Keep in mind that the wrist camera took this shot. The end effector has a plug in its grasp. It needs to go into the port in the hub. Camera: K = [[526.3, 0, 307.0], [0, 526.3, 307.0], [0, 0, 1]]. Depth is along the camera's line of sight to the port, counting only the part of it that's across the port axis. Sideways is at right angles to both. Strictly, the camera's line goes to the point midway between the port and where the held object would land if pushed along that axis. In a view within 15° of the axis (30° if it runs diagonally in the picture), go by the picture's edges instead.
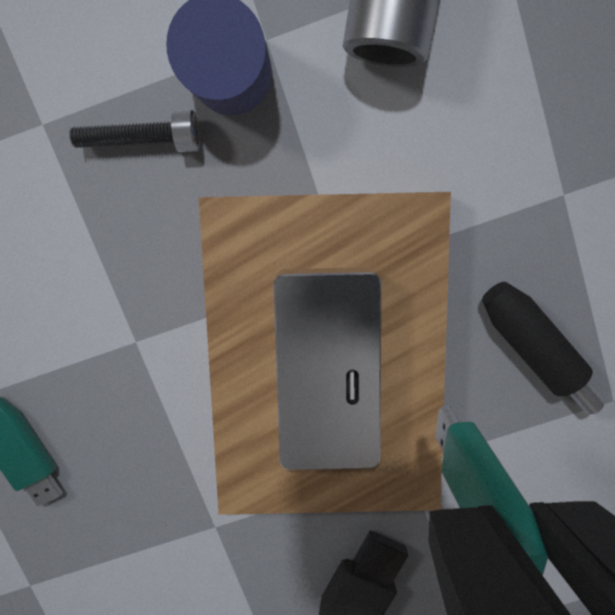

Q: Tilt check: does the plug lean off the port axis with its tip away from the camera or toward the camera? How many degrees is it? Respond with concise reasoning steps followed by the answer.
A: Tip at [442, 422]
10 mm back along its center line: [464, 459]
If it were straight, that would be at [457, 447]
The difference has a component of 15.2 px away from the camera
At about 5.34 px/mm, that's 15.2 / 5.34 = 2.8 mm
Its tail end leans asin(2.8 / 10) = 16° that way, so its tip points toward the camera
Final answer: Toward, 16 degrees

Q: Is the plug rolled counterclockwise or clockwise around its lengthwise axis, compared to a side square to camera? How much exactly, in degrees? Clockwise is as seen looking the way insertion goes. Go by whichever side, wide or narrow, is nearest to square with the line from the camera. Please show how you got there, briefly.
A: Across its tip, its midline runs from [436, 423] to [449, 421]
Square to the camera, that would run from [437, 425] to [448, 419]
So it's rolled about 29° clockwise
Final answer: Clockwise, 29 degrees

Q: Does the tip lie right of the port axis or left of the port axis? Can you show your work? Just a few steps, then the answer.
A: Tip at [442, 422], port at [352, 387]
Gap along the axis ≈ 26.9 mm
Pushed straight in, it lands at [414, 375]
Its miss has a component of 61.3 px right
Scale that way ≈ 4.19 px/mm
Offset = 61.3 / 4.19 = 14.6 mm
Final answer: Right

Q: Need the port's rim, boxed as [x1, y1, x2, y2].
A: [345, 369, 359, 404]

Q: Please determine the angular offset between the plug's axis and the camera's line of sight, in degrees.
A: 44 degrees

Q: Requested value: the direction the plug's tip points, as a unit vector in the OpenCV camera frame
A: [-0.14, -0.44, 0.89]

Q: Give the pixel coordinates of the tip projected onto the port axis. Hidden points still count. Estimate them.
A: [364, 437]
